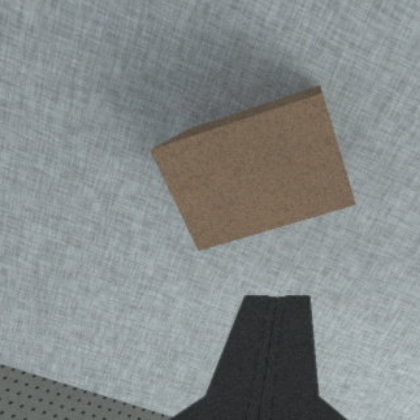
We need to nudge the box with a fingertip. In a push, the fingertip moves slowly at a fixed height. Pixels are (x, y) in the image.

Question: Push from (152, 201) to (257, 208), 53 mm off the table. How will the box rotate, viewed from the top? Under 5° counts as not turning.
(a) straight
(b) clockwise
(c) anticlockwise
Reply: c
